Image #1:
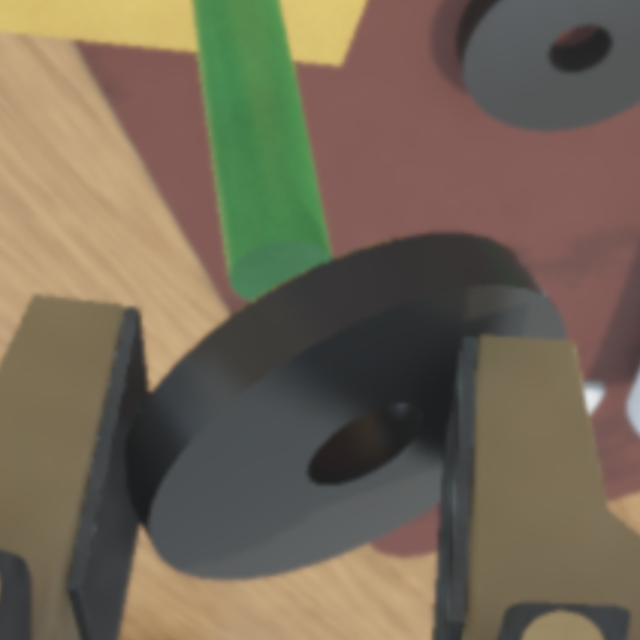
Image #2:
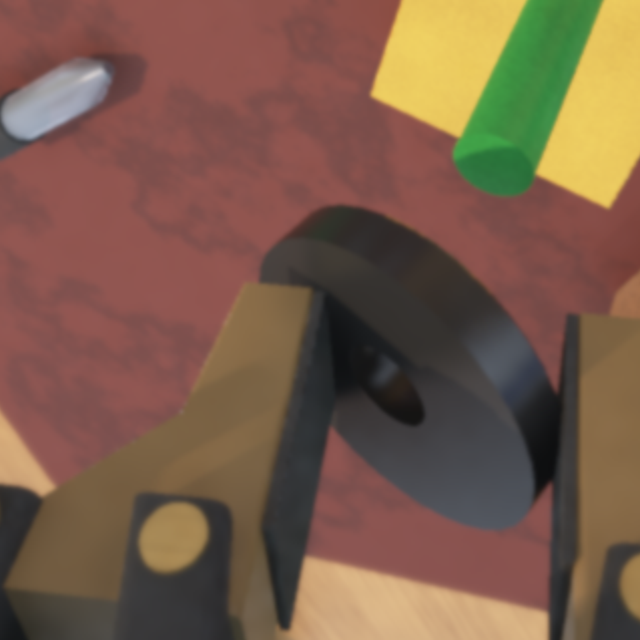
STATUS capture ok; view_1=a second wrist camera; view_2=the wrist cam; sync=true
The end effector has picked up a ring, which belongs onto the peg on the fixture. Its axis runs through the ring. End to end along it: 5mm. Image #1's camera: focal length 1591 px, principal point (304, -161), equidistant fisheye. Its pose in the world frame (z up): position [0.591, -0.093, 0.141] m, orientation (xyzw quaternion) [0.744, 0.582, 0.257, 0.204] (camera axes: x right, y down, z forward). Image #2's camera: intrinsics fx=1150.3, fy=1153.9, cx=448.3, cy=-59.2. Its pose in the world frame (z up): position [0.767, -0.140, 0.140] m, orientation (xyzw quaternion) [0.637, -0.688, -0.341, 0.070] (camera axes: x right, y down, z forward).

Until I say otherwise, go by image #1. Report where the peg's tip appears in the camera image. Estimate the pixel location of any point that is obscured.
(281, 273)
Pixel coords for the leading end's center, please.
(331, 389)
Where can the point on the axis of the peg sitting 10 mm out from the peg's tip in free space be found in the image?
(300, 379)
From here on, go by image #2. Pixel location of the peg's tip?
(493, 165)
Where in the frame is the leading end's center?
(422, 346)
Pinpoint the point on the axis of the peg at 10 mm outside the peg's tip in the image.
(458, 245)
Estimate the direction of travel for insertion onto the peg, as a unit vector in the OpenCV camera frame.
[0.34, -0.56, 0.76]
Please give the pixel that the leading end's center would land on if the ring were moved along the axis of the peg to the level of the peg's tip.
(479, 214)
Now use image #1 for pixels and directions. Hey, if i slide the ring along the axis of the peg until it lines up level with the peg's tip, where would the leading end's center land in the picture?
(297, 210)
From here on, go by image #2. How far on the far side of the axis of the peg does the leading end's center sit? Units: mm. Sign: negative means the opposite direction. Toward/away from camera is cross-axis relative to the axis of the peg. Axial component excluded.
8
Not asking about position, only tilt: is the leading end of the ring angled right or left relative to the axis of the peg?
Right
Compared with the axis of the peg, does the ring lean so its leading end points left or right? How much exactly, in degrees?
Right, 18°
